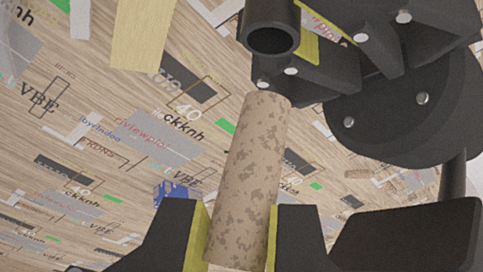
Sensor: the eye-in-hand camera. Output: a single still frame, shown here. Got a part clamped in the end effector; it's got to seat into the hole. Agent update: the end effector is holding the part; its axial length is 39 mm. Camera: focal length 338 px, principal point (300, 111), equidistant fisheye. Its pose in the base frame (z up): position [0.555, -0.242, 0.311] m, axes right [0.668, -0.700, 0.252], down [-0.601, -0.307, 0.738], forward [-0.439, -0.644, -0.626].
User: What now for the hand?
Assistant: Swing the part's tail end 8° right, pivoting on its leading end. Move the part 0.6 mm left and 2.6 mm away from the camera. Then slide it straight in.
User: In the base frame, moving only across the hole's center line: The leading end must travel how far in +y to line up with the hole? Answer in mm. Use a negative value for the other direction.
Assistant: -1.1
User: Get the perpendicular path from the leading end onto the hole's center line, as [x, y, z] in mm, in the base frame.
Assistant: [-2.2, -1.1, -0.9]
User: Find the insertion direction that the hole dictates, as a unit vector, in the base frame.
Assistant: [0.38, 0.00, -0.93]
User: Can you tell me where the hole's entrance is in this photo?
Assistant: (270, 41)
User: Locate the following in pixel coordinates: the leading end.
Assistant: (268, 101)
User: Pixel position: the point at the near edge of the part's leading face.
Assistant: (268, 91)
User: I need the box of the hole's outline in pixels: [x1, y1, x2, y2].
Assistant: [246, 27, 293, 54]
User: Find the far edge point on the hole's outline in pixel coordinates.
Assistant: (269, 54)
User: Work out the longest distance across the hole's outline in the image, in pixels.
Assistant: 47 px
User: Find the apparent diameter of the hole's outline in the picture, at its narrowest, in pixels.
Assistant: 27 px
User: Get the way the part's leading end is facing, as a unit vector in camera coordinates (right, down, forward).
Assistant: [0.17, -0.90, 0.41]
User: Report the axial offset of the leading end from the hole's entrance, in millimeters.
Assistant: 19.6 mm
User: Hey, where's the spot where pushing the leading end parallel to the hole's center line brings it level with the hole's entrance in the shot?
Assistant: (272, 36)
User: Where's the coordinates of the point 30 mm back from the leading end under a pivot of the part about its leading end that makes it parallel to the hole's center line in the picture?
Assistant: (261, 230)
